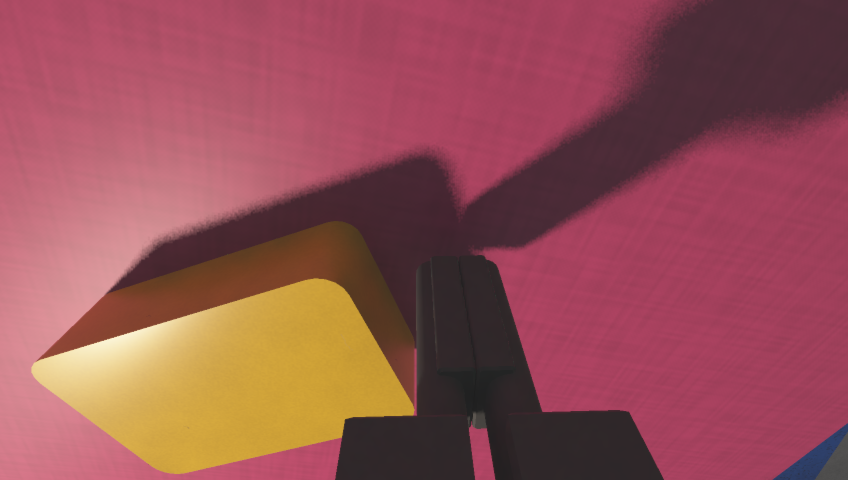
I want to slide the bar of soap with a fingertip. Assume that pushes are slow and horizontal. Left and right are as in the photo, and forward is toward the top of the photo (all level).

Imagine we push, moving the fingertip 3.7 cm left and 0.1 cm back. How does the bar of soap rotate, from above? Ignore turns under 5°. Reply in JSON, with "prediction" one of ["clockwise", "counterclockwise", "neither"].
{"prediction": "counterclockwise"}

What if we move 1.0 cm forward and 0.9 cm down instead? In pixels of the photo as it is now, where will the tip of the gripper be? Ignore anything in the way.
(454, 234)

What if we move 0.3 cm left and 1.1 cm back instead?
(444, 312)
